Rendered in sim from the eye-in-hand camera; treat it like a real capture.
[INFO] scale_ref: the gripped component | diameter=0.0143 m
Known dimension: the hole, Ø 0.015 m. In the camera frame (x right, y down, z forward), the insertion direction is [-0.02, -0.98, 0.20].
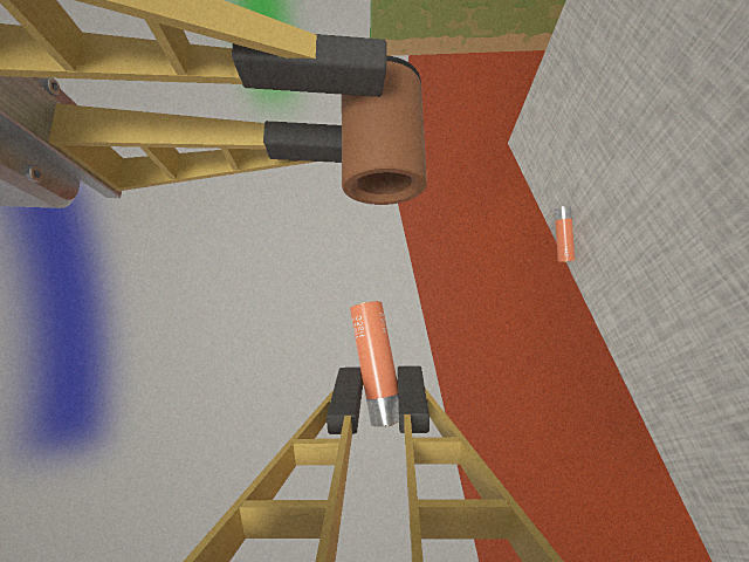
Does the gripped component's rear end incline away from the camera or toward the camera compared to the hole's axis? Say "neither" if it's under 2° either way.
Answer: neither
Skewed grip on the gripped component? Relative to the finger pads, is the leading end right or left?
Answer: Left
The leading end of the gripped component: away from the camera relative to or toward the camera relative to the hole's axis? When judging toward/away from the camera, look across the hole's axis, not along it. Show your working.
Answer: Leading end at (365, 304), hole at (384, 188)
Gap along the axis ≈ 22.4 mm
Pushed straight in, it lands at (364, 255)
Its miss has a component of 62.0 px away from the camera
Scale that way ≈ 0.92 px/mm
Offset = 62.0 / 0.92 = 67.4 mm
=> Away
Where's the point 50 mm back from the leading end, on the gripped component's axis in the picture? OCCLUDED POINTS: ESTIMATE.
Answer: (387, 422)
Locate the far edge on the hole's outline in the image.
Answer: (383, 199)
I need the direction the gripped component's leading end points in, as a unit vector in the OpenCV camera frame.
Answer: [-0.19, -0.96, 0.19]
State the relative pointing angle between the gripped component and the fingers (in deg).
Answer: 64°
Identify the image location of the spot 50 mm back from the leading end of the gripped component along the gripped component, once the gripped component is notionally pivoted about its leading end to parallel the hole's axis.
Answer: (368, 424)
